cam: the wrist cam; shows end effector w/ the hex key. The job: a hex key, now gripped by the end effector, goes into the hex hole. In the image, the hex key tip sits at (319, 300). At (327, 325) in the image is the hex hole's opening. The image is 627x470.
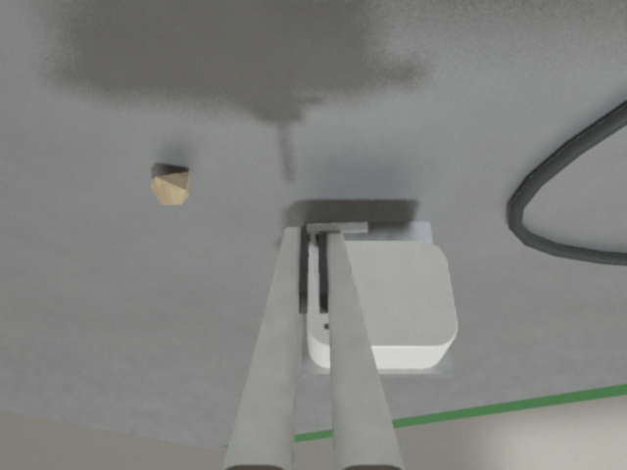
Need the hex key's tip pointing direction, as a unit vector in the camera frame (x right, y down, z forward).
[0.05, 0.56, 0.83]
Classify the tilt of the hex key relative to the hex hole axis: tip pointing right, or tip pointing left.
Right
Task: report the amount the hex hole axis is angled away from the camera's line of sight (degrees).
22
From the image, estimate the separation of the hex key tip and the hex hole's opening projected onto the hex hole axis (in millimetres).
22
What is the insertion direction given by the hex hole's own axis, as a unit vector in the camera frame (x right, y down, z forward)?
[0.00, 0.54, 0.84]
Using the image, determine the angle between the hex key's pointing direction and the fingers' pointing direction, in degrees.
67
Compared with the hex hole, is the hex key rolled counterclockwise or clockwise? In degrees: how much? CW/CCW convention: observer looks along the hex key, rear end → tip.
Hard to tell from this view: somewhere between 25° clockwise and 8° counterclockwise. I'd look again from closer, or from another side.
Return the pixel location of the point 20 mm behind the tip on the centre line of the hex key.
(316, 272)
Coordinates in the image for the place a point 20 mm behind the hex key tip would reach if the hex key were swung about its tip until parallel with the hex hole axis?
(319, 273)
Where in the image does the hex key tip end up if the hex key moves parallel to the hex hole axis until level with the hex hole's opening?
(318, 323)
